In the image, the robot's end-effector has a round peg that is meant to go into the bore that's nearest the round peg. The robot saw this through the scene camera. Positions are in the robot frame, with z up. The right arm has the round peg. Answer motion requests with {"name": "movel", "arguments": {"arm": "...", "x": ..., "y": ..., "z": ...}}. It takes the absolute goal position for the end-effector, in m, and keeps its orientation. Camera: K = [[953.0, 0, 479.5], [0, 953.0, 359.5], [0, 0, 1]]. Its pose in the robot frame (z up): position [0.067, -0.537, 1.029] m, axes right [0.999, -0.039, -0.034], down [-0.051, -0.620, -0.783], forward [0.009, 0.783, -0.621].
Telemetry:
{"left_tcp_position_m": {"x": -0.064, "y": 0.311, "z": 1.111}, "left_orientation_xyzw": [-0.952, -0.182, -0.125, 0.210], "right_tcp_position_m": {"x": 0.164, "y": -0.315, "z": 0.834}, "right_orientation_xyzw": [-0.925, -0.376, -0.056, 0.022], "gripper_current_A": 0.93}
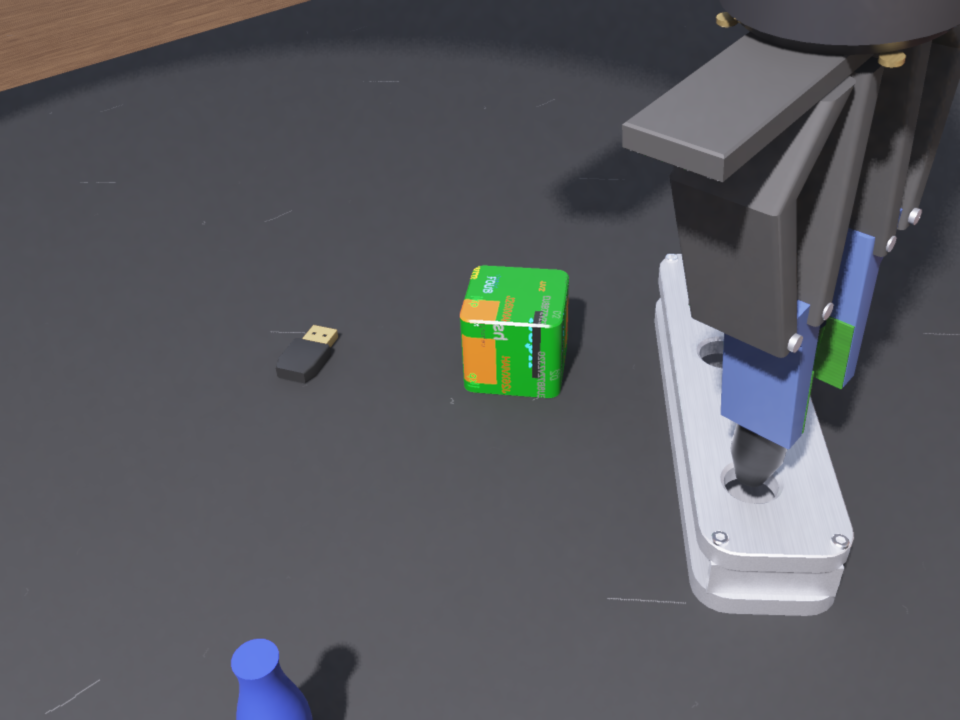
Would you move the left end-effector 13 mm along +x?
{"name": "movel", "arguments": {"arm": "left", "x": -0.051, "y": 0.311, "z": 1.111}}

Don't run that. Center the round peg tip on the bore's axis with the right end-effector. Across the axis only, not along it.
{"name": "movel", "arguments": {"arm": "right", "x": 0.165, "y": -0.316, "z": 0.834}}
